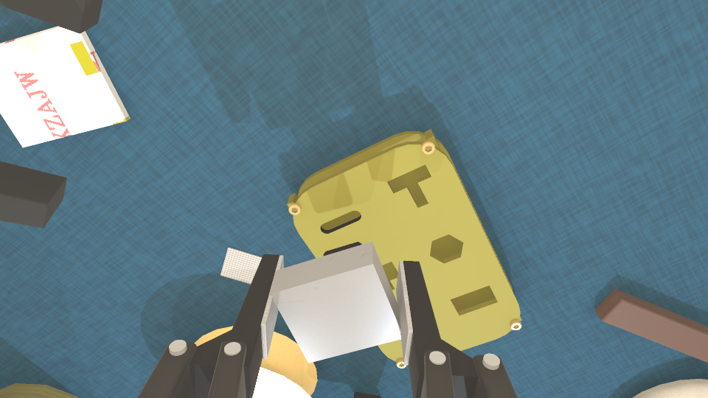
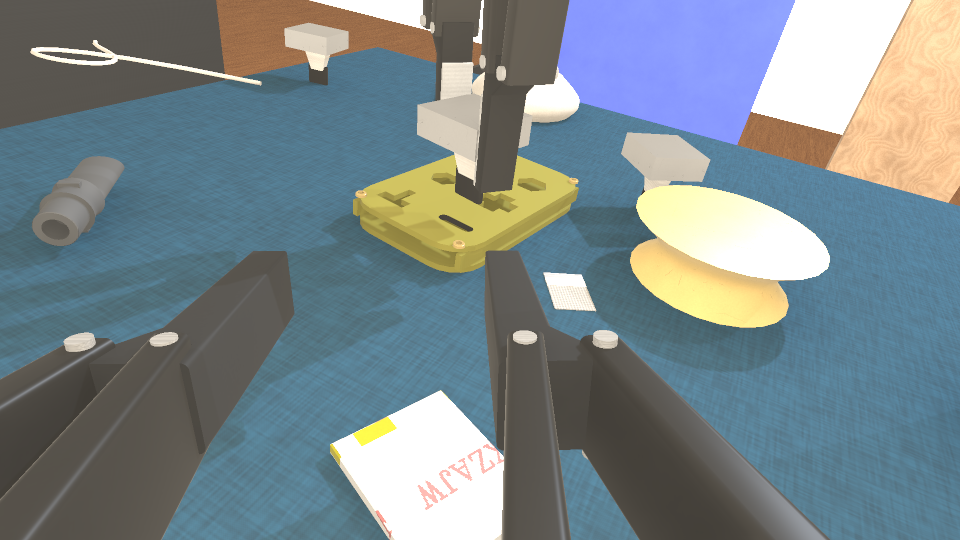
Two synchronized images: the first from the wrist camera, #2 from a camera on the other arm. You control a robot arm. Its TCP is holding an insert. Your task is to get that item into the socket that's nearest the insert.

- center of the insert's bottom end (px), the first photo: x=342, y=249
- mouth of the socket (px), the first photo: x=340, y=222
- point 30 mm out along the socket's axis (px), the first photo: x=336, y=265
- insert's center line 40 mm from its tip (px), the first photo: x=338, y=314
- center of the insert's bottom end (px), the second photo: x=468, y=197
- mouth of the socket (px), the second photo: x=455, y=223
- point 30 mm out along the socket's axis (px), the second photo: x=463, y=163
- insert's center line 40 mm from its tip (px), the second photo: x=475, y=112
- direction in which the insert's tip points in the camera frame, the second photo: [-0.08, 0.83, 0.55]
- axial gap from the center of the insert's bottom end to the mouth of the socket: 12.1 mm
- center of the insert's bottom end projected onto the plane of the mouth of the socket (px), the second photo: x=465, y=220
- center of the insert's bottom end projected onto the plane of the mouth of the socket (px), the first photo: x=344, y=233

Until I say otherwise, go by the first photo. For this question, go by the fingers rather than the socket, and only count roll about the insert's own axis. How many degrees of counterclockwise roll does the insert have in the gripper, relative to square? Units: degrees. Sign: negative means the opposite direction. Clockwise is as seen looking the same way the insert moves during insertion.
23

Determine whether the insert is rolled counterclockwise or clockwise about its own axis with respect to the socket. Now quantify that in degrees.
clockwise, 8 degrees

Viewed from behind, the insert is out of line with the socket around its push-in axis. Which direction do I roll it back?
Counterclockwise

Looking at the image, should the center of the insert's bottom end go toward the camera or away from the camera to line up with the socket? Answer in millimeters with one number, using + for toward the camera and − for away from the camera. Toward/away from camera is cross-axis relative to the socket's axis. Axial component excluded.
5.4

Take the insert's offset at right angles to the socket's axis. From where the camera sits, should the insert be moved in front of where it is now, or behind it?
in front

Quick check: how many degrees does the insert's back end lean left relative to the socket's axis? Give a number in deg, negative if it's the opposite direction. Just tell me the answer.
-1

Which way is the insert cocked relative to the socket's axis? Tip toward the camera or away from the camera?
away
